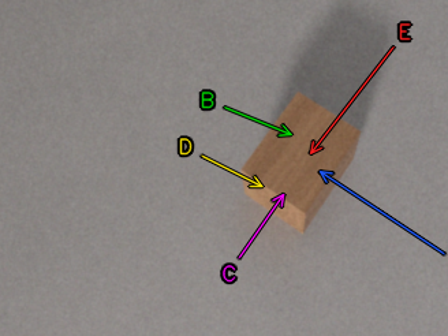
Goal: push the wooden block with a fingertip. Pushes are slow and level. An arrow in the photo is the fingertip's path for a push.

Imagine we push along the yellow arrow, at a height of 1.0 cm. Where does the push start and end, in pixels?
From [201, 156] to [261, 186]

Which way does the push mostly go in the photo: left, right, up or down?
right

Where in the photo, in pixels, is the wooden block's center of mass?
[300, 164]

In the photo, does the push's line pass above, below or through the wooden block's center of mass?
Below it

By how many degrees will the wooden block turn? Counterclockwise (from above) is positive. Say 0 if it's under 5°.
43
